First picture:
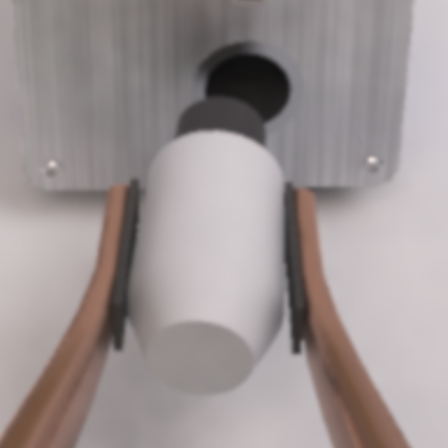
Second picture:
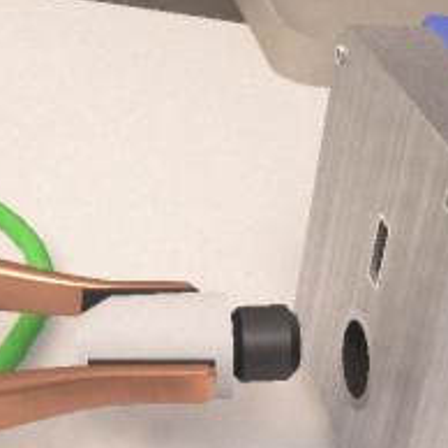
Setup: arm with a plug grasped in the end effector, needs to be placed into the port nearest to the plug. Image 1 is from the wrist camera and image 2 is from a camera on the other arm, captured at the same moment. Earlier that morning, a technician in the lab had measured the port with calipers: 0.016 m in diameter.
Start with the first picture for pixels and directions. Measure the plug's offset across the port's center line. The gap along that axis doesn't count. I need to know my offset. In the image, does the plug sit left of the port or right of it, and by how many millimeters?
Left of it, 5.0 mm

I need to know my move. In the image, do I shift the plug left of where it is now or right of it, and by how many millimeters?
Right of it, 5.0 mm

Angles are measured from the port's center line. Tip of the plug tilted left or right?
Right

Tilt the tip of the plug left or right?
Left

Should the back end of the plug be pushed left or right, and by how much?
Right, 6°

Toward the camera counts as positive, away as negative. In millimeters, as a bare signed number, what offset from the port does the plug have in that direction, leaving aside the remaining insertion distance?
1.4

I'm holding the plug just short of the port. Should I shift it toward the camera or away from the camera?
I should shift it away from the camera.

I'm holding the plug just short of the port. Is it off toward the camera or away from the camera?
It's off toward the camera.

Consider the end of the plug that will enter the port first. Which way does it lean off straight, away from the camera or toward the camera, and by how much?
Toward the camera, 4°

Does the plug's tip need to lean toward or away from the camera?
It needs to lean away from the camera.
